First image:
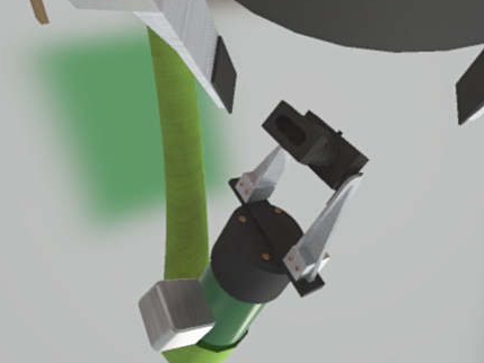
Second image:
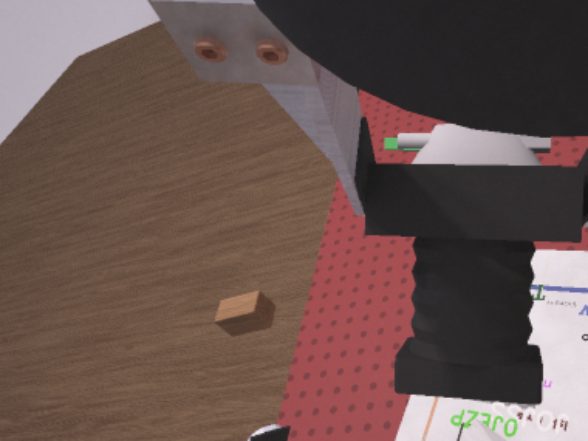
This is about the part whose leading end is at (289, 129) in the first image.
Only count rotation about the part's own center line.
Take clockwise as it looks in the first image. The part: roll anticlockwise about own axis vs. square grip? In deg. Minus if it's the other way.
7
